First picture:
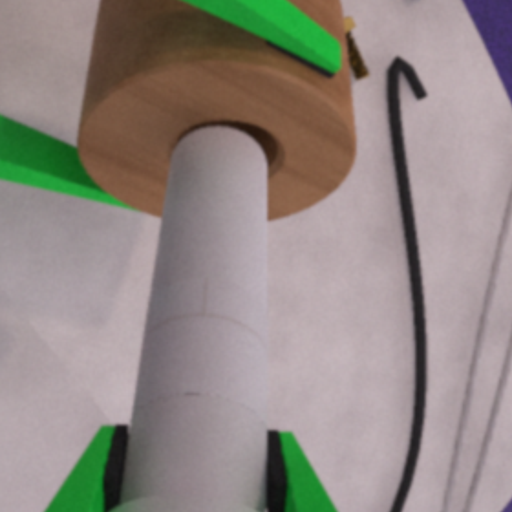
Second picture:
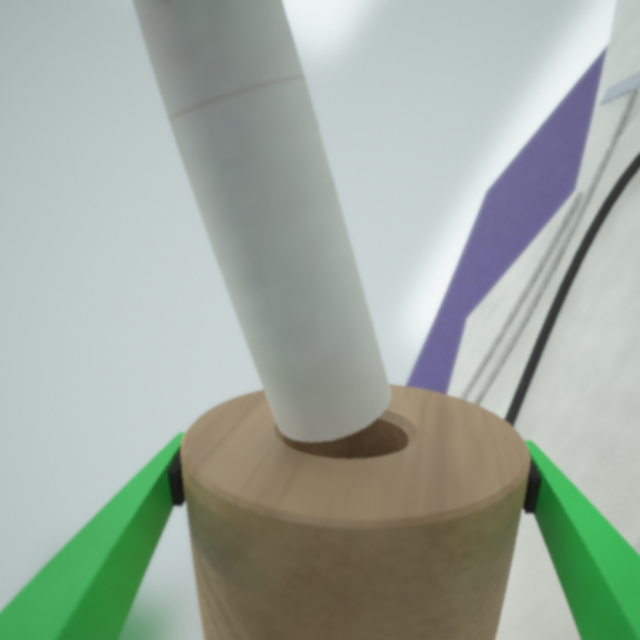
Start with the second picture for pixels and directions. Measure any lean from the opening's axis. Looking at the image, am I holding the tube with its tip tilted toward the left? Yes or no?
No
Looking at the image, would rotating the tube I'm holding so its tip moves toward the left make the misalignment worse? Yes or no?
No
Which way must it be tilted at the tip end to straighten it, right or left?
left
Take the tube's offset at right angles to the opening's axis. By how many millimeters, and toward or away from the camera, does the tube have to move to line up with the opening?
3.6 mm away from the camera.
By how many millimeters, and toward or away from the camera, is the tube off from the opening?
3.6 mm toward the camera.
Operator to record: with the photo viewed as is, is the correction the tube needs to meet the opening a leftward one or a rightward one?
Rightward
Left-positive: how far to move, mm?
-2.5 mm
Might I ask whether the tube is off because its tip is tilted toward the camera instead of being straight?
No
